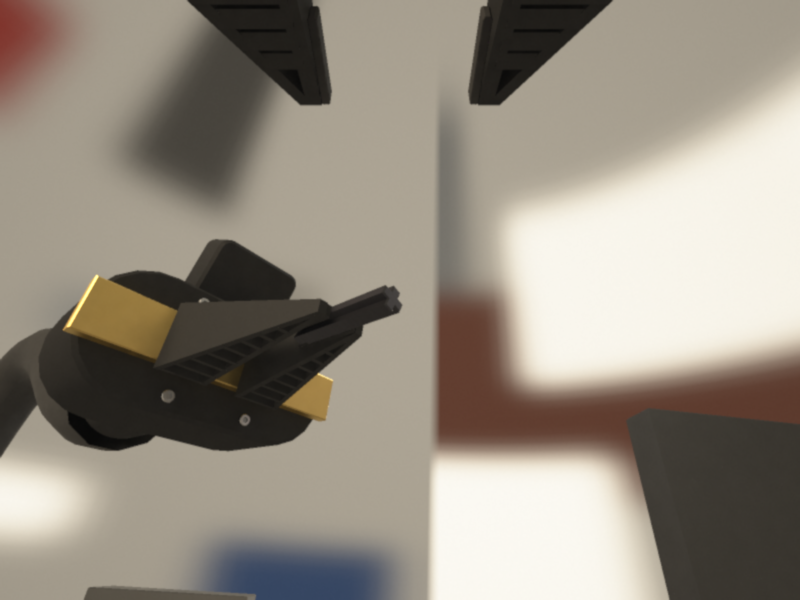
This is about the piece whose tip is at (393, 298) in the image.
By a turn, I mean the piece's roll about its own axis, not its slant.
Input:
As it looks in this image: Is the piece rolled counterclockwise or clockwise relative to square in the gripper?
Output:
Clockwise
